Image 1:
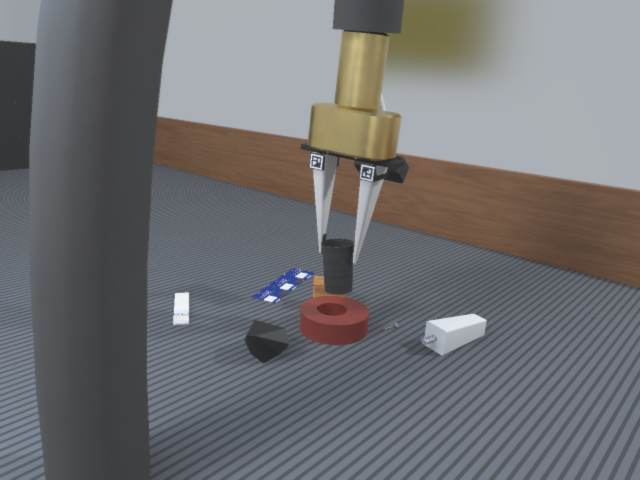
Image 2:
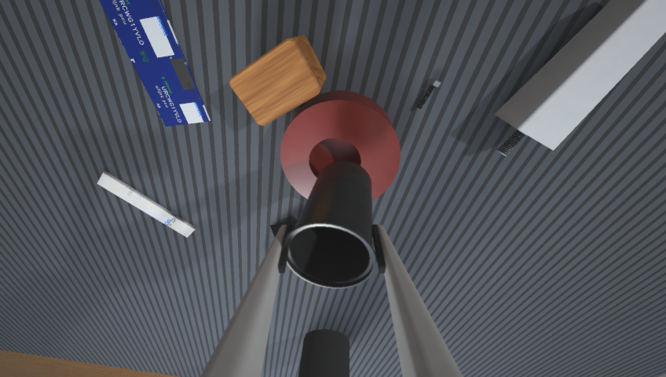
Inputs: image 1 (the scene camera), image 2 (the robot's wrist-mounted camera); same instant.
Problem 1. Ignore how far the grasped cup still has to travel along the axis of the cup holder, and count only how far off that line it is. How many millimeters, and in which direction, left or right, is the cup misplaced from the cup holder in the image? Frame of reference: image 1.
6.2 mm, right
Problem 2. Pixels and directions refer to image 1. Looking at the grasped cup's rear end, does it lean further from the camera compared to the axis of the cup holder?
Yes
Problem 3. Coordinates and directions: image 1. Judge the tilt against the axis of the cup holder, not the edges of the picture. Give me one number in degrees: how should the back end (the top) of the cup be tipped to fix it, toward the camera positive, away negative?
+3°
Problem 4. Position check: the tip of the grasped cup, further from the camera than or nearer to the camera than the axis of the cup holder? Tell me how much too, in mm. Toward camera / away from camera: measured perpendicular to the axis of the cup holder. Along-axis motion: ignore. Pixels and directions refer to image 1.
3.8 mm nearer
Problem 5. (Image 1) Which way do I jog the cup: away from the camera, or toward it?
away
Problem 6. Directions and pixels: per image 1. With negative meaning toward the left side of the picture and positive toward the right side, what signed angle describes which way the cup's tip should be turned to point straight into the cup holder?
-5°
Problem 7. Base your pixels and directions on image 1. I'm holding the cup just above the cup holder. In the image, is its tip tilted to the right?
Yes
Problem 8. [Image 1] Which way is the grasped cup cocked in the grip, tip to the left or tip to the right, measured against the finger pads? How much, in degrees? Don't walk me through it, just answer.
9 deg right
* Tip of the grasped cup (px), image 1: (338, 289)
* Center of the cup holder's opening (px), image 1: (332, 309)
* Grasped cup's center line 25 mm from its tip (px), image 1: (338, 269)
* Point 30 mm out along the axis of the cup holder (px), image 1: (333, 286)
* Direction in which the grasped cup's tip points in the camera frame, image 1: [0.03, 0.97, 0.25]
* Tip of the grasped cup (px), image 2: (344, 185)
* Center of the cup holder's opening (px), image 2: (334, 162)
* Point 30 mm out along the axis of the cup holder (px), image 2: (331, 186)
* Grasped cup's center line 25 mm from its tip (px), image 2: (338, 210)
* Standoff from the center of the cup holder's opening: 27.6 mm
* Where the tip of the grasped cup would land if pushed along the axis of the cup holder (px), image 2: (345, 163)
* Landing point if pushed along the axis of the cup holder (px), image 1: (337, 310)
